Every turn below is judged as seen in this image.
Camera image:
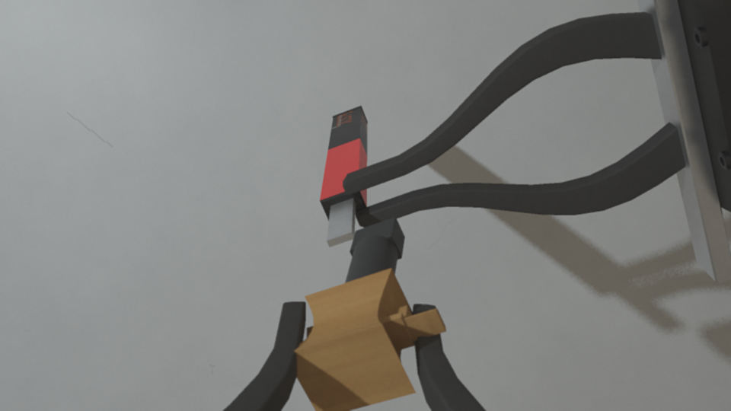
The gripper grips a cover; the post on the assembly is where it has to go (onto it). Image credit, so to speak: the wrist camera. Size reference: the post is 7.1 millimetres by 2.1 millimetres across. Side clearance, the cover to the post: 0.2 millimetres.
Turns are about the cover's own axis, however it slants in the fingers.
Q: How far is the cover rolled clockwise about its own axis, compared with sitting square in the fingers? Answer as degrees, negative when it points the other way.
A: -25.1
